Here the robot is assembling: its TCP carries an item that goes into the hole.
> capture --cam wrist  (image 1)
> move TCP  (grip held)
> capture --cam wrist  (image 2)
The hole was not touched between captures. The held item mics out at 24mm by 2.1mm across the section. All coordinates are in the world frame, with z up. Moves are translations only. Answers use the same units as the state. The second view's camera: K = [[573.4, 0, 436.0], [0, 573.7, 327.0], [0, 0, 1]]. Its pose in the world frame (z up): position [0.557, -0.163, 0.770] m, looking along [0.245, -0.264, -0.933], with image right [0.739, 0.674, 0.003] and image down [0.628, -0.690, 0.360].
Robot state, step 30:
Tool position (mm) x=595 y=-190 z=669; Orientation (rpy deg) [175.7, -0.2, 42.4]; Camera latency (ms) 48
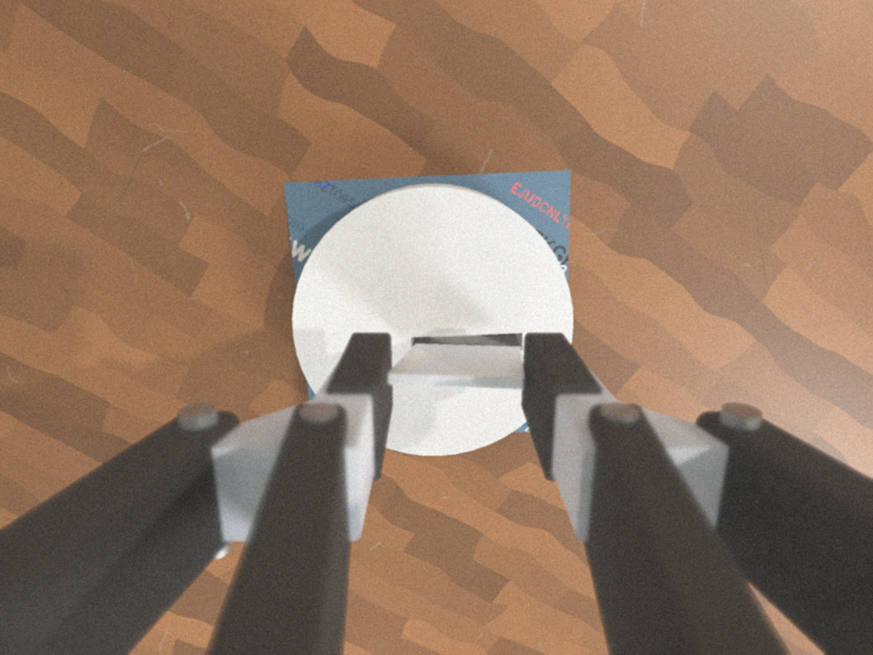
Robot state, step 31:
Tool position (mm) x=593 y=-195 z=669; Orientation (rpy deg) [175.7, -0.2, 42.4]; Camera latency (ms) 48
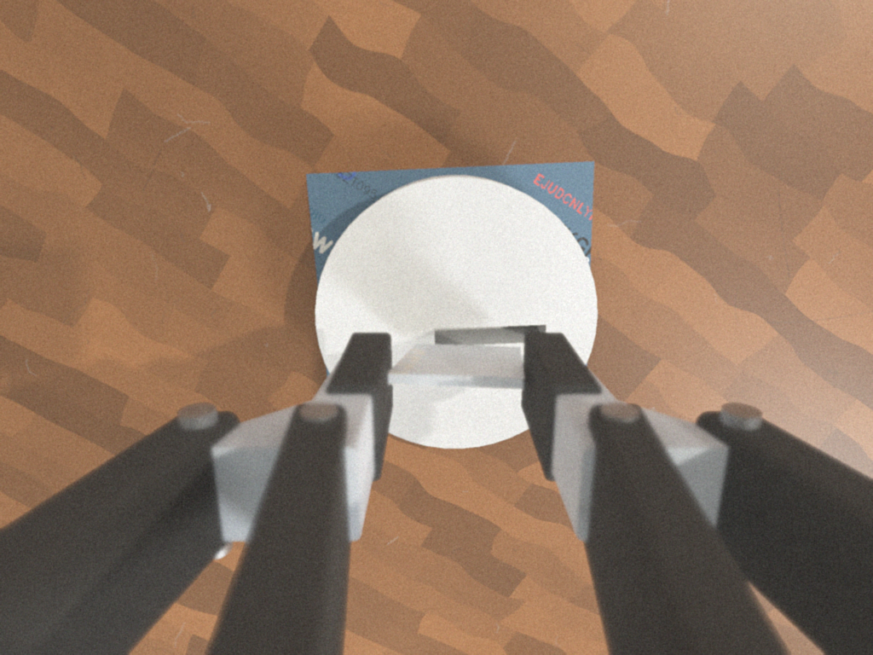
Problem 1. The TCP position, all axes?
x=593 y=-195 z=669

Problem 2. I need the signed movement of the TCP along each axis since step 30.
x=-2 y=-5 z=0

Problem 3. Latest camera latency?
48 ms

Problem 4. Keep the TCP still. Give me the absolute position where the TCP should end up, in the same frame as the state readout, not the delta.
x=593 y=-195 z=669
